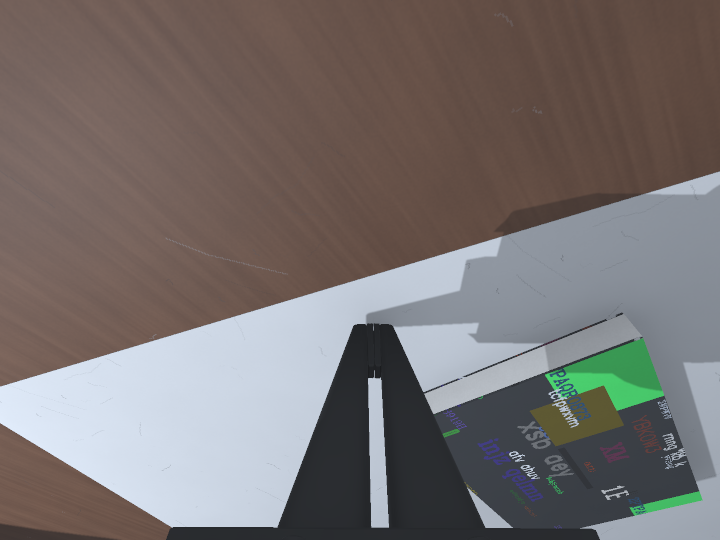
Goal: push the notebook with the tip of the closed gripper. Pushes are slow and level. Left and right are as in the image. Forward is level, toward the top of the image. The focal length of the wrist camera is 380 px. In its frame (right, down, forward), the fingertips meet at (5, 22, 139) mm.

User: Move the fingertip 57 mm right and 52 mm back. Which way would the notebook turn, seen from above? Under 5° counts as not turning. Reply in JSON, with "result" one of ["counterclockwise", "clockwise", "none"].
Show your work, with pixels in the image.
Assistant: The push goes from (372, 329) to (498, 412).
In the image, it goes mostly right.
The center of mass is at (562, 455). Projected to the push's height, it's at (560, 450).
The push's line passes through the center of mass.
Pushing right, through the center of mass, slides it with almost no turn.
Answer: {"result": "none"}
